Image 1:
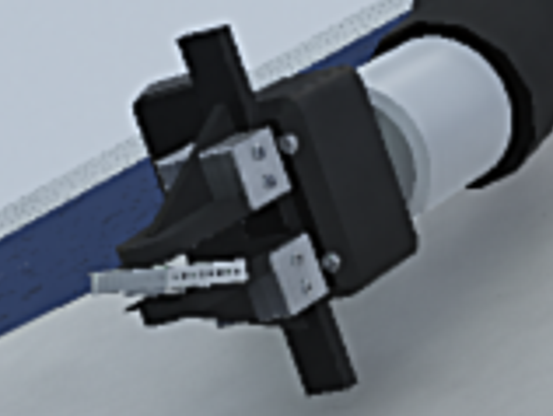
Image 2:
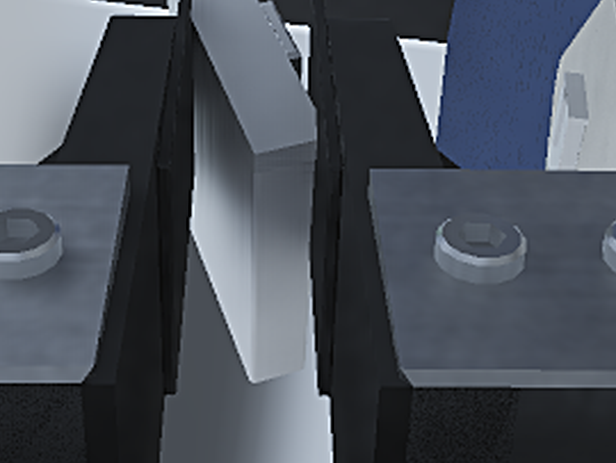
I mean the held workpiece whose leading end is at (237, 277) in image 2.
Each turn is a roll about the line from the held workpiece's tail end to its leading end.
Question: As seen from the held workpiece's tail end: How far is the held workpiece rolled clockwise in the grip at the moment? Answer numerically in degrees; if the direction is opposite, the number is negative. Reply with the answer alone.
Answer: -19
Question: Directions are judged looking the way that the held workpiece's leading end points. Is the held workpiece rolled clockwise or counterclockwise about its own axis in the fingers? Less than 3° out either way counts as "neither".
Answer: counterclockwise
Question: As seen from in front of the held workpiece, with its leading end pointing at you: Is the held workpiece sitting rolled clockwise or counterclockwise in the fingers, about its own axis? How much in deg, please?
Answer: clockwise, 19°
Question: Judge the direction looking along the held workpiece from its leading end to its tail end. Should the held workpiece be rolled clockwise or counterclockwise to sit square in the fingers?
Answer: counterclockwise
